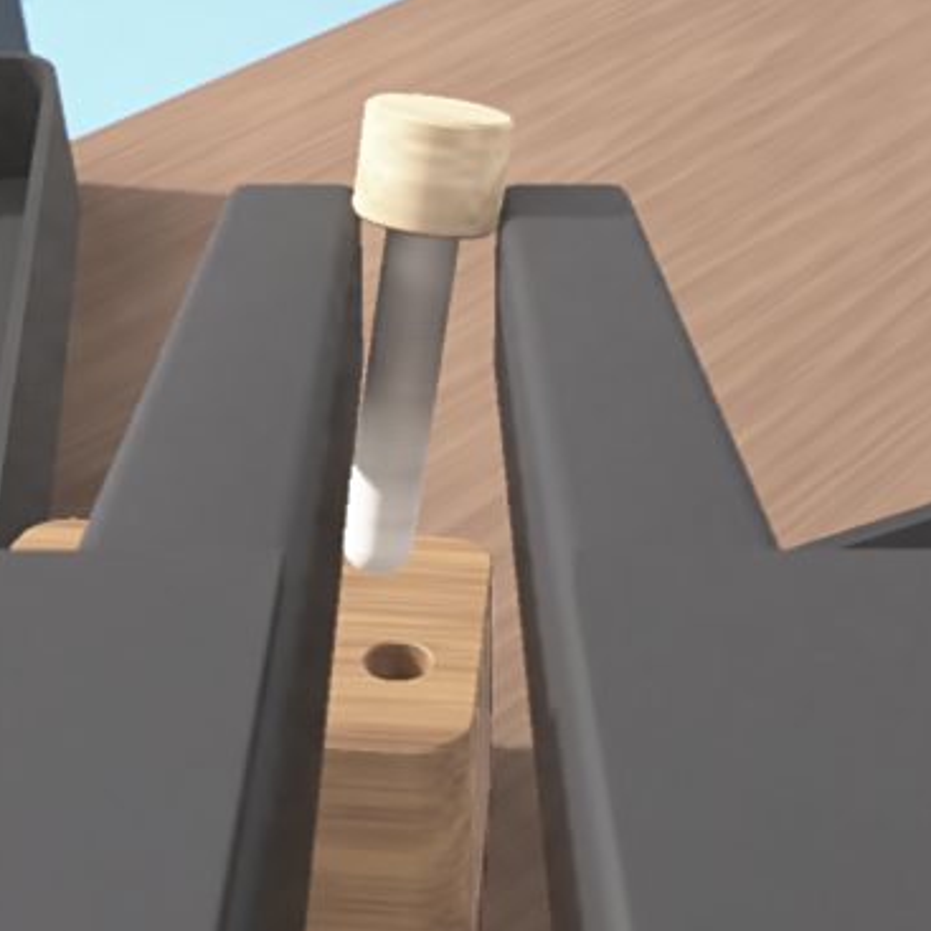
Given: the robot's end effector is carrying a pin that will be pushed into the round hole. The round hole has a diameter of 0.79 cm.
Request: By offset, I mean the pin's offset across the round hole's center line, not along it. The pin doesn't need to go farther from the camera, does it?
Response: Yes, it does.
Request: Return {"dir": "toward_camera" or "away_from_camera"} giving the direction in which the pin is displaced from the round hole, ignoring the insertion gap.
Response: {"dir": "toward_camera"}
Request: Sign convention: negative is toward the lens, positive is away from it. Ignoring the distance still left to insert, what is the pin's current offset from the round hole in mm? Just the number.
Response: -12.7
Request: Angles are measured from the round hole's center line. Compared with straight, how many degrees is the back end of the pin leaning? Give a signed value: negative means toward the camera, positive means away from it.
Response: +6°
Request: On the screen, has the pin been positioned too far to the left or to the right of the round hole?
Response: It has been positioned too far to the left.
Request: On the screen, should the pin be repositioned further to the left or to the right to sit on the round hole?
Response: It should be repositioned further to the right.
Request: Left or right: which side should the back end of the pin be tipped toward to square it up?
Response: Left
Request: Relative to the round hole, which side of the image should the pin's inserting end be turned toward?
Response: Right
